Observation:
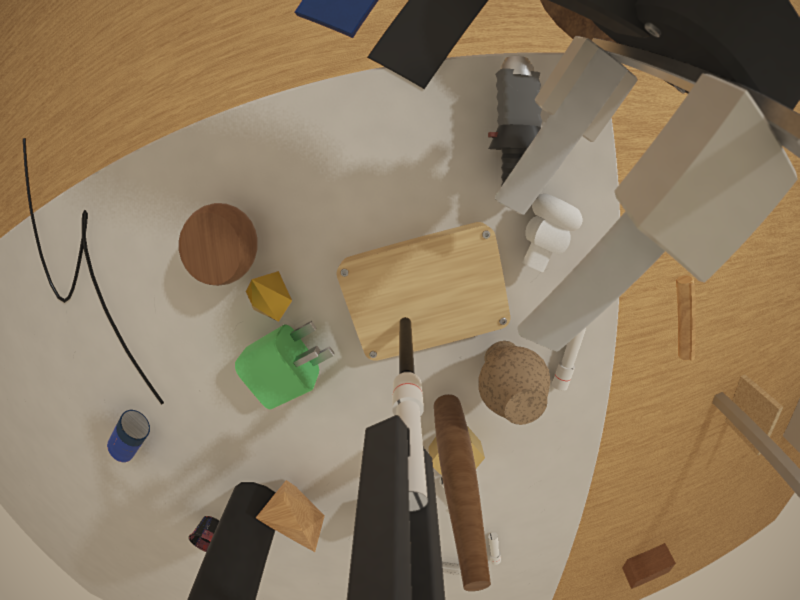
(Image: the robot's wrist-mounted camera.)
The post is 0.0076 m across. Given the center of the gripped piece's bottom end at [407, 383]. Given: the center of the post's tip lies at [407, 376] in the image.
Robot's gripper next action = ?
It's lined up and straight, so slide it straight on.
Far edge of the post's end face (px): [407, 383]
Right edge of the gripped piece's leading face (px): [421, 383]
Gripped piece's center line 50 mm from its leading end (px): [409, 463]
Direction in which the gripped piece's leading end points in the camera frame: [0.00, -0.36, 0.93]
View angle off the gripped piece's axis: 34°
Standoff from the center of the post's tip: 6.0 mm
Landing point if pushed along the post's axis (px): [407, 376]
